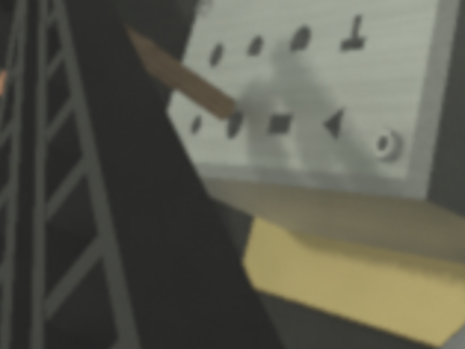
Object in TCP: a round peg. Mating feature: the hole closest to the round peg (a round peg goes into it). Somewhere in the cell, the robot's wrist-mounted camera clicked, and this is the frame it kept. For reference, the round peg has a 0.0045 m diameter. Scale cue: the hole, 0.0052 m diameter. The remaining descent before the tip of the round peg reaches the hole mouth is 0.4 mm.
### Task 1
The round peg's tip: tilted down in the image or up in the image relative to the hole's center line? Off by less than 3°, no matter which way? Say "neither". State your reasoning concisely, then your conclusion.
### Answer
Tip at (229, 111)
10 mm back along its center line: (182, 79)
If it were straight, that would be at (179, 88)
The difference has a component of 9.3 px up in the image
At about 5.81 px/mm, that's 9.3 / 5.81 = 1.6 mm
Its tail end leans asin(1.6 / 10) = 9° that way, so its tip points down in the image
So: Down
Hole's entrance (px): (234, 124)
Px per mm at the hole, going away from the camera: 2.8
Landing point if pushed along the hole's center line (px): (231, 112)
